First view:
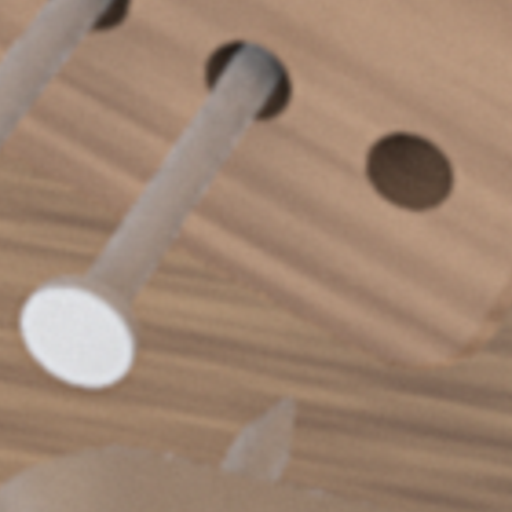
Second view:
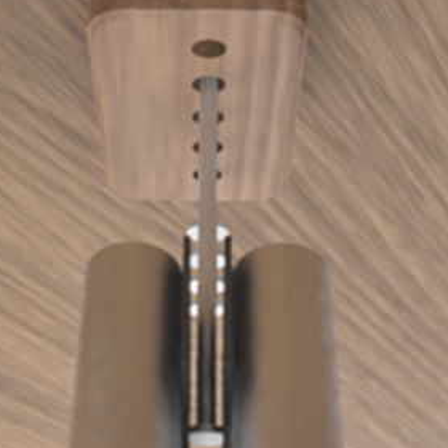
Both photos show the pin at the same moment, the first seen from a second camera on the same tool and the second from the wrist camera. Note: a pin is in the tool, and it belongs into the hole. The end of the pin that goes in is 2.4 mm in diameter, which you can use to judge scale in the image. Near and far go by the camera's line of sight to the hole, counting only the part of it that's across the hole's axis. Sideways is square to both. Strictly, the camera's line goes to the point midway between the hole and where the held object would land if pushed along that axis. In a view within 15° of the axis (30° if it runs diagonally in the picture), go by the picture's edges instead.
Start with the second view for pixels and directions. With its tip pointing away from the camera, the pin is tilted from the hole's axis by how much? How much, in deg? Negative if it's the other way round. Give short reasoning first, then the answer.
If it were straight, the pin would be seen about 64° from end-on
It's seen about 64° from end-on
Its tail end leans 64 - 64 = 0°
Final answer: 0
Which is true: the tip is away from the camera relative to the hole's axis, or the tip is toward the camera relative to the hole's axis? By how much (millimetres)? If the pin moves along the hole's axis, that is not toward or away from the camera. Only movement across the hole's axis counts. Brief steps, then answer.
The second view: tip at (208, 176), hole at (209, 49)
The first view: tip at (291, 398), hole at (409, 172)
Let g be the gap along the axis, d the offset away from the second view's camera, and s the offset to the right in the second view
s ≈ 0.0 mm
In the second view it looks 15.8 mm out along the axis: 0.85 g + 0.52 d = 15.8
In the first view it looks 0.5 mm across the axis (right is positive): -1.0 d + 0.01 s = 0.5
Solving: g = 18.9 mm, d = -0.5 mm
Final answer: toward, 0.5 mm
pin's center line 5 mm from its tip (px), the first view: (253, 464)
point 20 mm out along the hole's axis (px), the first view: (273, 408)
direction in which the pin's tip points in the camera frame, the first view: [0.36, -0.59, 0.72]
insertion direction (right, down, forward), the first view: [0.36, -0.59, 0.72]
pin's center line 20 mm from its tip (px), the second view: (206, 326)
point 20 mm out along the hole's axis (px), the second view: (207, 186)
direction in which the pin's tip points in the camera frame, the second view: [0.01, -0.91, 0.42]
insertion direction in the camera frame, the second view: [0.01, -0.91, 0.42]
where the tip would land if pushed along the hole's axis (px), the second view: (209, 47)
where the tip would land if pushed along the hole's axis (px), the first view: (418, 177)
